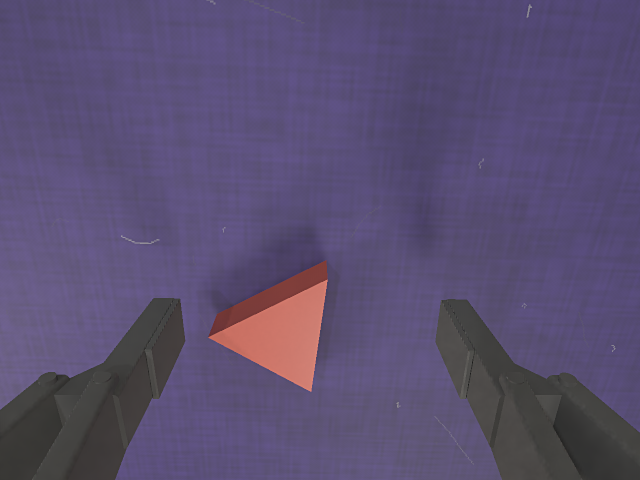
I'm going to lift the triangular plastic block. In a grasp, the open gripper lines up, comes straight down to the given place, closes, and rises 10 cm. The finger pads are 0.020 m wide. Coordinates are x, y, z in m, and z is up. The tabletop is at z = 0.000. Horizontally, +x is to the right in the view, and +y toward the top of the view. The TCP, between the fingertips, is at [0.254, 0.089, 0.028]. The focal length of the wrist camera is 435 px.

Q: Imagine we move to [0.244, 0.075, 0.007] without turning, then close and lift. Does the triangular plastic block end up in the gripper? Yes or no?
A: Yes
